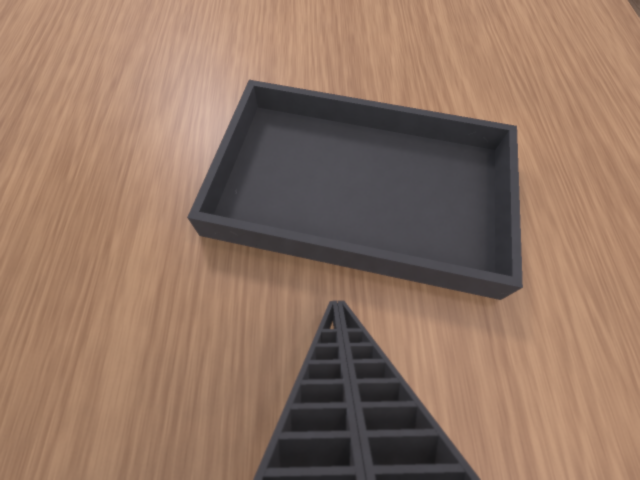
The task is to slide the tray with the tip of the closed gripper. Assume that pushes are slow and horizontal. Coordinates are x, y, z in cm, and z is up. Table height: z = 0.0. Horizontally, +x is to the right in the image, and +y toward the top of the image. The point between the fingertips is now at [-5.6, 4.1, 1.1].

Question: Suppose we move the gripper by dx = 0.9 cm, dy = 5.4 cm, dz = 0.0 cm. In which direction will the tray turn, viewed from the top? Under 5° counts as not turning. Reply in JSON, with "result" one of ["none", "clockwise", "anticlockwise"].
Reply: {"result": "none"}

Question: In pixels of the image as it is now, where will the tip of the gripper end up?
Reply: [353, 199]
